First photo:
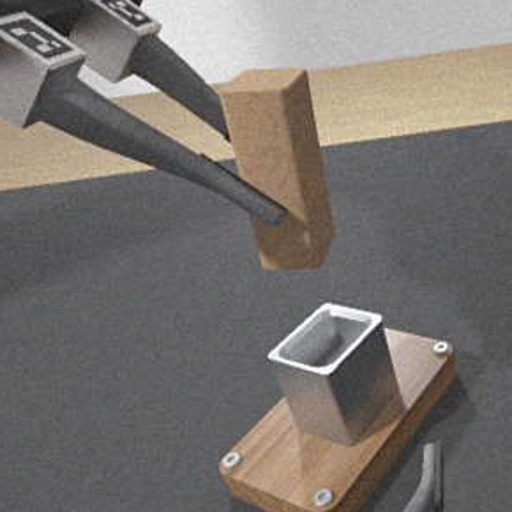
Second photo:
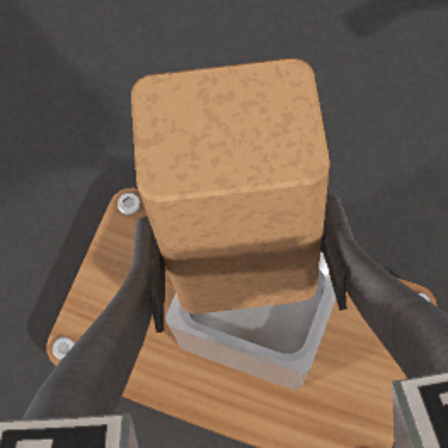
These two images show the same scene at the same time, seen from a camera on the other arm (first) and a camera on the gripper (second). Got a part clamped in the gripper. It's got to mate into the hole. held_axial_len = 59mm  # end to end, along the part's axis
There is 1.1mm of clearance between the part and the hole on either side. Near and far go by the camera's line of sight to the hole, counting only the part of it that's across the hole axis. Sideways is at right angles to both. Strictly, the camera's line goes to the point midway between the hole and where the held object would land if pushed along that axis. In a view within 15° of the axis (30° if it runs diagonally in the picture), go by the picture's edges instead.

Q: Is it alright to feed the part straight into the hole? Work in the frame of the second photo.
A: Not yet. Swing the part's tail end 5.1 degrees down in the image, pivoting on its tip. Roll it 27.3 degrees clockwise, as seen from its tail end. Shift the part 2.7 mm right. Then guide it straight in.
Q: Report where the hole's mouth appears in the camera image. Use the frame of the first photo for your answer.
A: (326, 336)
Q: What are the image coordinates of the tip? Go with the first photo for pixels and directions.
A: (300, 250)
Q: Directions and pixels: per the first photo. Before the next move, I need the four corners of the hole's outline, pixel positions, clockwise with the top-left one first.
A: (278, 353), (327, 309), (372, 319), (325, 367)
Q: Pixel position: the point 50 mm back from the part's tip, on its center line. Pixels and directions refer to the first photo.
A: (270, 108)
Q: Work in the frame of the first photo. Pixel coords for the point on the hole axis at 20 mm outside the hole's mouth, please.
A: (312, 293)
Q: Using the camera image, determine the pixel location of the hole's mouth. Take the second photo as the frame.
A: (257, 293)
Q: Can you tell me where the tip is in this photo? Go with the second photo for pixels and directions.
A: (243, 259)
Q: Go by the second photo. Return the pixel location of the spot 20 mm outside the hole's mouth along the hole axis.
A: (257, 274)
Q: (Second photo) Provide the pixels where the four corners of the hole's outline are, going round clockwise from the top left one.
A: (216, 229), (331, 269), (299, 358), (181, 315)
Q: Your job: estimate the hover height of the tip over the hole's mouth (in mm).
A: 36.6 mm
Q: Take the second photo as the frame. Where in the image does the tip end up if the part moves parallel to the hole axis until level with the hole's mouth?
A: (245, 296)
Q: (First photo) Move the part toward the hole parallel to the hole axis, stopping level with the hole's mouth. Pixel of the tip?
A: (326, 331)
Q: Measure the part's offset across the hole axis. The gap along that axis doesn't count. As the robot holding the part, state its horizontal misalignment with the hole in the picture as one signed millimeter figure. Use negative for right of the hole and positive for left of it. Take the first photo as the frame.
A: -0.6 mm
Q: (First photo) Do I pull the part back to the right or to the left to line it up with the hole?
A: left
